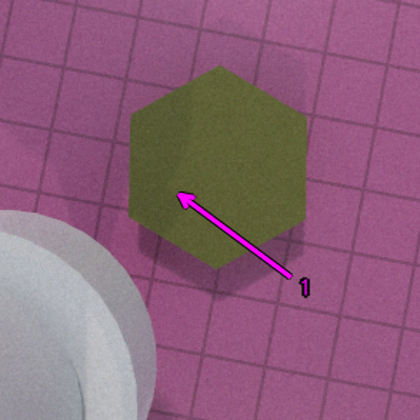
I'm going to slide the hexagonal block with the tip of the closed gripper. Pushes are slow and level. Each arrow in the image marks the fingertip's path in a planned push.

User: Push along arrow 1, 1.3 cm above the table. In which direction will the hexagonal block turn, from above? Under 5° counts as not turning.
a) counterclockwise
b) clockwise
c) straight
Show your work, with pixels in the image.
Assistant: The push goes from (289, 276) to (180, 195).
In the image, it goes mostly left.
The center of mass is at (220, 165).
The push's line passes below the center of mass.
Pushing left, below the center of mass, turns it clockwise.
Answer: b
